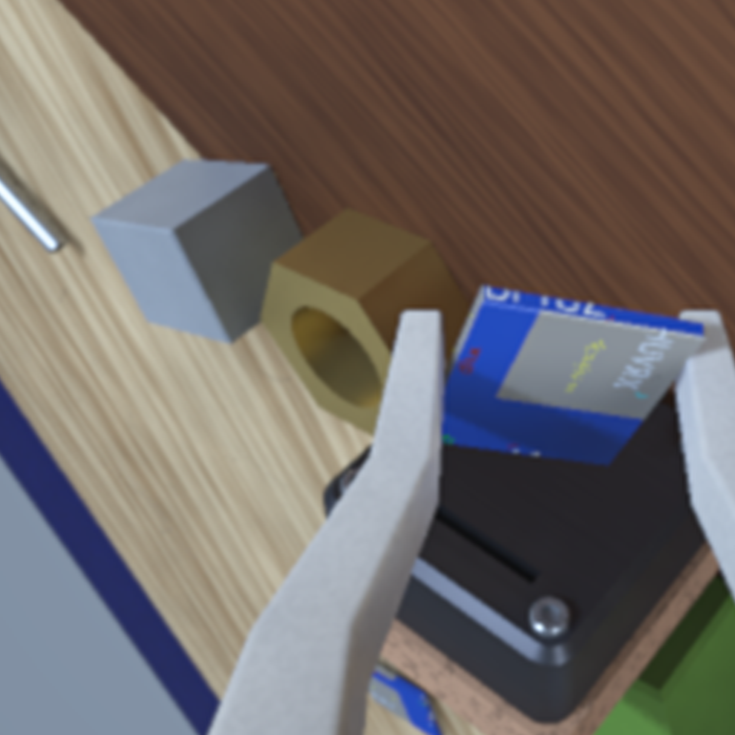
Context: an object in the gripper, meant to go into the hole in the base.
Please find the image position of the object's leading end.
(516, 445)

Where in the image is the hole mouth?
(470, 533)

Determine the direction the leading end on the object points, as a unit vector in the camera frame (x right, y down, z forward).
[-0.25, 0.53, 0.81]

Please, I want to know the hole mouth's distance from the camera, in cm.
16.9 cm

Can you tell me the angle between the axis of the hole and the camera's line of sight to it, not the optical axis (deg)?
34°

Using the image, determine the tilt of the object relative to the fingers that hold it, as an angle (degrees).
78°

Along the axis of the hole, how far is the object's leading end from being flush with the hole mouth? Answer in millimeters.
27.6 mm

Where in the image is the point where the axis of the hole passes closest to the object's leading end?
(465, 411)

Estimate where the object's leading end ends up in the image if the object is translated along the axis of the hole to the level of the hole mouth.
(515, 565)

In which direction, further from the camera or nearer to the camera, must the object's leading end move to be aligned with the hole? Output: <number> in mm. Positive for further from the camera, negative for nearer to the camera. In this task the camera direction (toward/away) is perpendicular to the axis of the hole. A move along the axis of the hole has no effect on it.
5.6

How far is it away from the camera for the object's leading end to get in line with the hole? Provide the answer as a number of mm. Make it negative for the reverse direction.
5.6

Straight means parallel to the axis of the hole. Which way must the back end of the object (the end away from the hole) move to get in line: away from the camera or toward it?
Away from the camera

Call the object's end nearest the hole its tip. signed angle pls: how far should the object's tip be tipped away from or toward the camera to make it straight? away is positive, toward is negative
-12°

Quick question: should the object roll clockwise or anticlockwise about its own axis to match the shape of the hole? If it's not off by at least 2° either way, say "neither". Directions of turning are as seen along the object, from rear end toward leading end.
Clockwise

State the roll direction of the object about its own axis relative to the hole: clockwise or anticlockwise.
Anticlockwise
